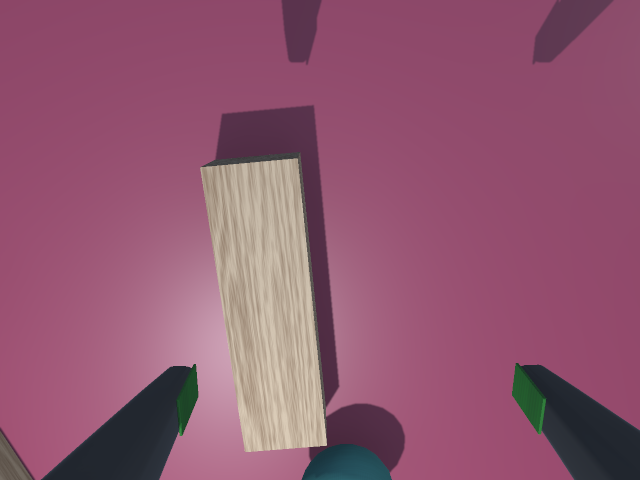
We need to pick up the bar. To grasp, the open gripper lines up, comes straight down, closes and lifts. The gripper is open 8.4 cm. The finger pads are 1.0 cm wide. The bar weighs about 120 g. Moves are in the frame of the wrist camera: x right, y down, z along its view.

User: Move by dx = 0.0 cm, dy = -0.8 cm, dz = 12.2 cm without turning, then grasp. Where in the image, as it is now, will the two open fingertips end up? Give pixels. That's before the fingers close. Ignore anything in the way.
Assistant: [257, 296] and [417, 295]

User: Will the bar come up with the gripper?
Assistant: No
